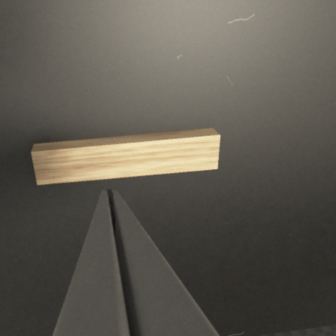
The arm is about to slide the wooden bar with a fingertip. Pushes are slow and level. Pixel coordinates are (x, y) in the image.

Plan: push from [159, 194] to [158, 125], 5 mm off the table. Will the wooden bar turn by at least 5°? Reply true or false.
true
